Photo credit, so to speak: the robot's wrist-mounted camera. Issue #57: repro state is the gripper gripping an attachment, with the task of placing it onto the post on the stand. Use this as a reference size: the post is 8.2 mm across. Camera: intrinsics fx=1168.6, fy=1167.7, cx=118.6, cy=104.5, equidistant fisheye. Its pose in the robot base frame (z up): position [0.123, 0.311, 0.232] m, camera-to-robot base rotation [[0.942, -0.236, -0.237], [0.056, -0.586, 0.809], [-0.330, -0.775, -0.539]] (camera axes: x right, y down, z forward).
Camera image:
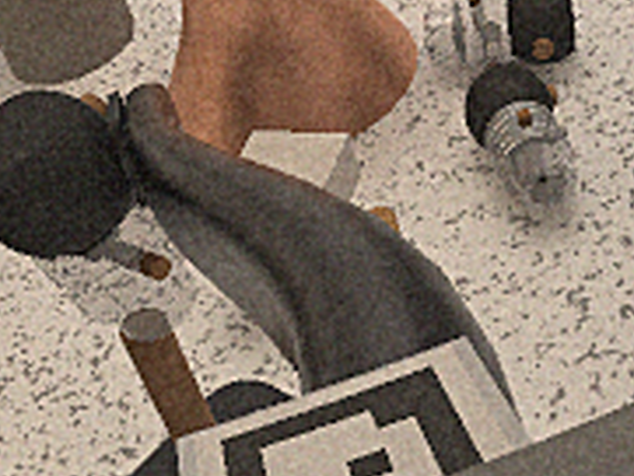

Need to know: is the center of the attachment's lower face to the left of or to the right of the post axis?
right
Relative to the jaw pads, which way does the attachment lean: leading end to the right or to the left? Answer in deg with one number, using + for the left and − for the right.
-12
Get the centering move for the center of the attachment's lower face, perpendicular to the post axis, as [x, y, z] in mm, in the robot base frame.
[-4.5, 1.6, 0.0]
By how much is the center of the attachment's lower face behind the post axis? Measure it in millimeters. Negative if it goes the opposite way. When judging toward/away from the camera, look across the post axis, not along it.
-3
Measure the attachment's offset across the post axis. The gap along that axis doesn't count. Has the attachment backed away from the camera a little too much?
No
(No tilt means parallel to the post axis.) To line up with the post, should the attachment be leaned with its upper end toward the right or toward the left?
Its upper end should be leaned toward the right.
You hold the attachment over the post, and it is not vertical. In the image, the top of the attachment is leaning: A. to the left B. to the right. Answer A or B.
A
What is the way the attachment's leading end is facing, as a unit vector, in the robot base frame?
[0.20, 0.08, -0.98]
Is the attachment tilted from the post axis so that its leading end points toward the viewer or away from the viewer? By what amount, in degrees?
0 degrees
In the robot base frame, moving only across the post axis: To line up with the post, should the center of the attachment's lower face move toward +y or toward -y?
+y
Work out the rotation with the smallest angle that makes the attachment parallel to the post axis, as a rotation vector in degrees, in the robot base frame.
[-4, 11, 0]
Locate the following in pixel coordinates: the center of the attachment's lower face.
(158, 305)
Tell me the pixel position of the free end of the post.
(141, 324)
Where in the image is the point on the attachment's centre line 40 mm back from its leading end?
(11, 135)
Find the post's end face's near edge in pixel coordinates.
(148, 337)
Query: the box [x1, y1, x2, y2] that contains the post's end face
[120, 307, 162, 340]
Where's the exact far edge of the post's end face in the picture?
(135, 310)
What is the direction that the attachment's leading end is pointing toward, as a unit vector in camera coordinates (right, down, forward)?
[0.51, 0.67, 0.54]
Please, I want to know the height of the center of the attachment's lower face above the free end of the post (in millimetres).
5 mm
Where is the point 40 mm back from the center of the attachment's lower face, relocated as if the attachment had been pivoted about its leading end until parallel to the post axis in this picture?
(66, 103)
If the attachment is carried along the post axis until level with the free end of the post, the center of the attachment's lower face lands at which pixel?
(168, 326)
